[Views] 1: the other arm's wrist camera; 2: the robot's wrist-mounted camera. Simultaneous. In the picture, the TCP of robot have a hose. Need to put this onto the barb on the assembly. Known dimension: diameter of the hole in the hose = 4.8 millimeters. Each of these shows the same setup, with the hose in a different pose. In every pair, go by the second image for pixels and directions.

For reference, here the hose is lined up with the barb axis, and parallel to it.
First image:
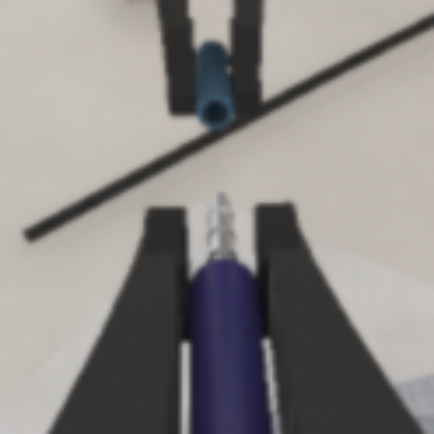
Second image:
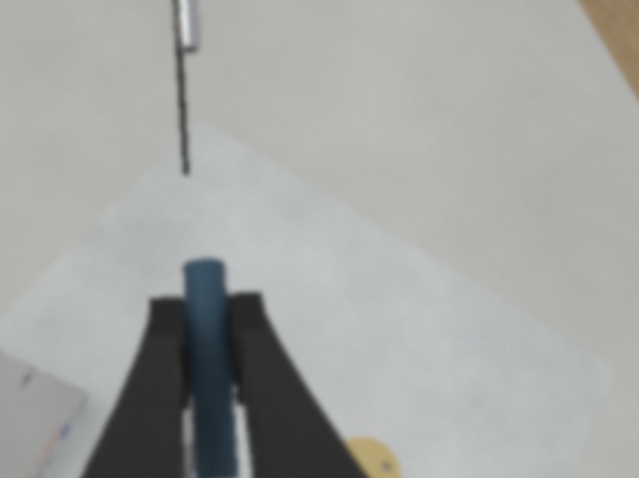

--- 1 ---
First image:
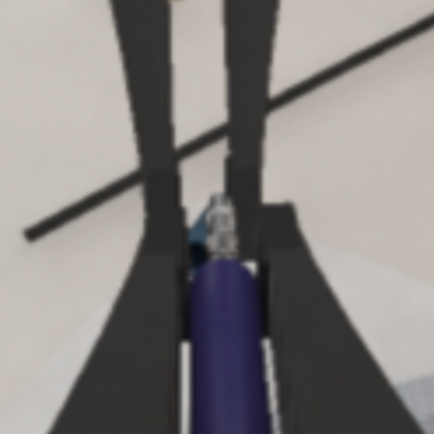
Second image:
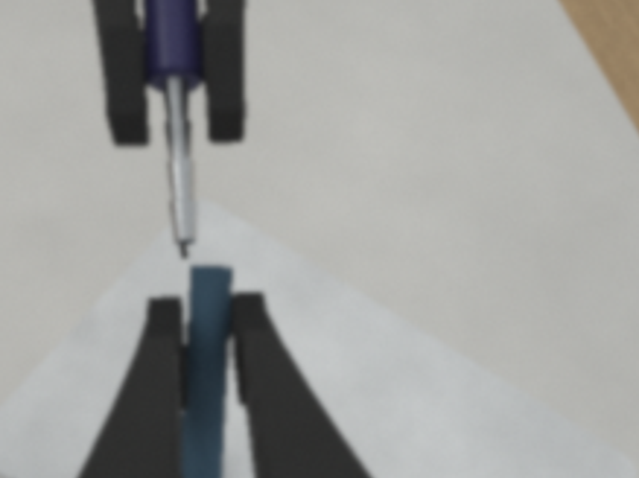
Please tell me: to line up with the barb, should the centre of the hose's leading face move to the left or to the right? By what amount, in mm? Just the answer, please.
4.0 mm left

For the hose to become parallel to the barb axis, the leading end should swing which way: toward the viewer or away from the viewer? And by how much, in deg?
17° away

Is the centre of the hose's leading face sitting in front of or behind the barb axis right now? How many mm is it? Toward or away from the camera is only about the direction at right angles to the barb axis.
10.1 mm behind
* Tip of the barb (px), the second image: [185, 242]
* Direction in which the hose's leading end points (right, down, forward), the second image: [0.06, -0.99, -0.09]

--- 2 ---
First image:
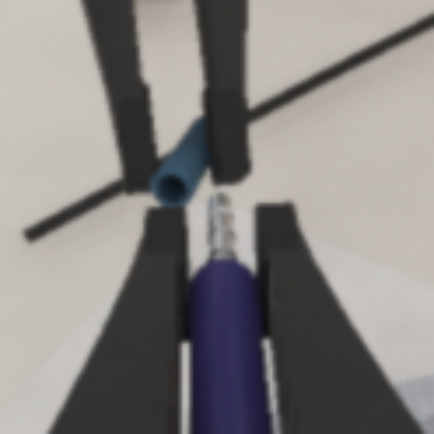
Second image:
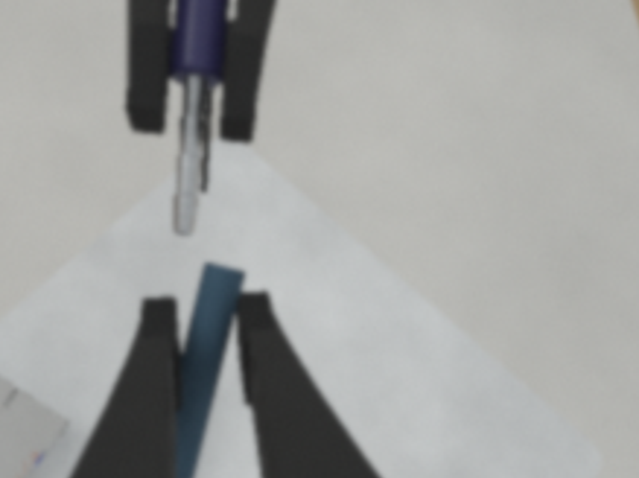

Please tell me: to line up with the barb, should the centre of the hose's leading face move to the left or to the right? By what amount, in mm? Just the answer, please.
7.5 mm left

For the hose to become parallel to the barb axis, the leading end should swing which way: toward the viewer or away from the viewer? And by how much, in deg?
8° away
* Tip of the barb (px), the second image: [182, 233]
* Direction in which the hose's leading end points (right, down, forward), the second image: [0.25, -0.97, -0.01]

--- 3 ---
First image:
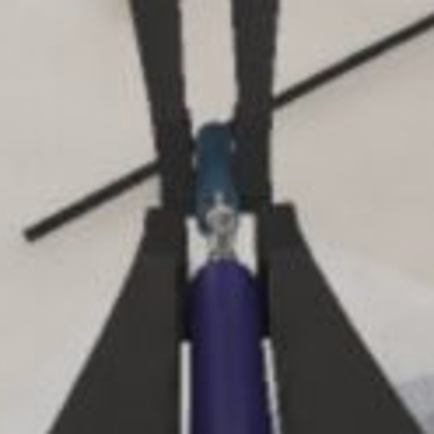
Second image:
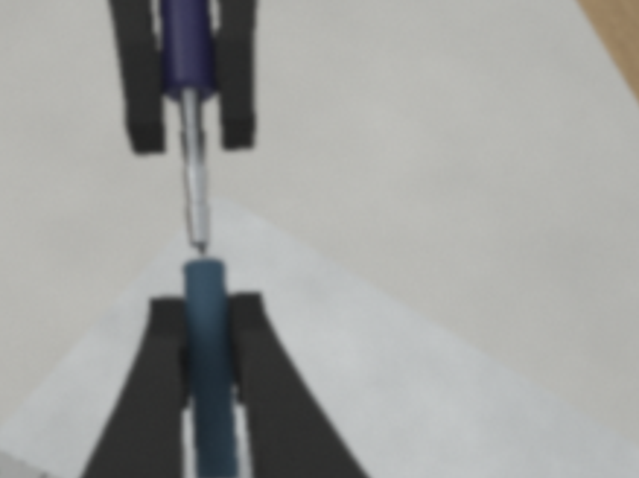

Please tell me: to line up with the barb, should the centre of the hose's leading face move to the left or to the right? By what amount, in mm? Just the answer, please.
0.5 mm left

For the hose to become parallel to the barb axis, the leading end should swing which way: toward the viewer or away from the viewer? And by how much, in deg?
0°

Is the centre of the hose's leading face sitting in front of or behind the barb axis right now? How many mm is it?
4.7 mm behind
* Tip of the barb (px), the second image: [199, 244]
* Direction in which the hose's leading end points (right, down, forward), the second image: [-0.08, -0.98, 0.19]

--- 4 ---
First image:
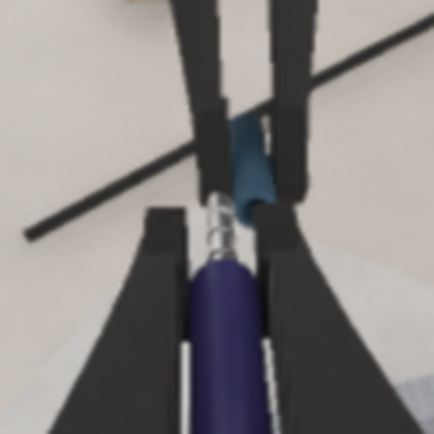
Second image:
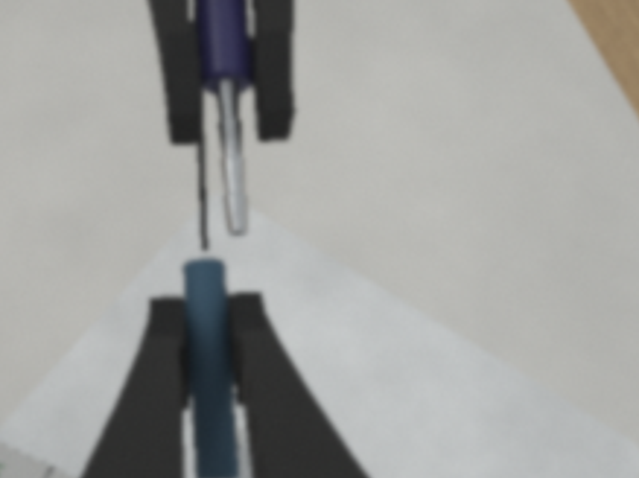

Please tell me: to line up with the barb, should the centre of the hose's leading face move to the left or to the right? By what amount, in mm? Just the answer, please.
6.0 mm right

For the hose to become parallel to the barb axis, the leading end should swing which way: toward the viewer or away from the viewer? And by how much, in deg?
0°

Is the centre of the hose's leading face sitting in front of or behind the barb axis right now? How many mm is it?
3.6 mm behind
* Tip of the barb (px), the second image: [237, 233]
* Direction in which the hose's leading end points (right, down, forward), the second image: [-0.08, -0.98, 0.19]
